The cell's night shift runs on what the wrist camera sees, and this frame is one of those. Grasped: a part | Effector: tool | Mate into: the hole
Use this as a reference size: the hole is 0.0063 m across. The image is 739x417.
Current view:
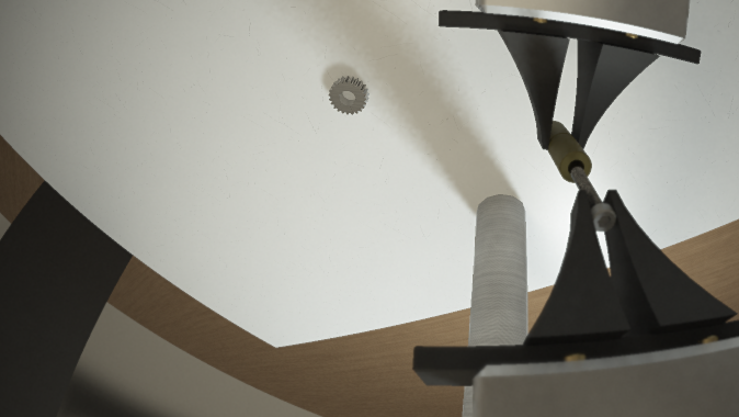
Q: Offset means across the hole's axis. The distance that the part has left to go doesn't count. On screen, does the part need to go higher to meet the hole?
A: Yes
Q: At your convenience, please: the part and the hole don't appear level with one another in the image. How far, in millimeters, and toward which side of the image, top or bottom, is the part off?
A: Toward the bottom, 1.2 mm
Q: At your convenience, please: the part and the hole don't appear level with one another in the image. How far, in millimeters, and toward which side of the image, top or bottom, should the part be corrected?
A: Toward the top, 1.2 mm
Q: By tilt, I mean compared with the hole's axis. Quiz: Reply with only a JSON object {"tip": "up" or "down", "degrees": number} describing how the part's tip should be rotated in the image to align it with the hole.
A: {"tip": "down", "degrees": 2}
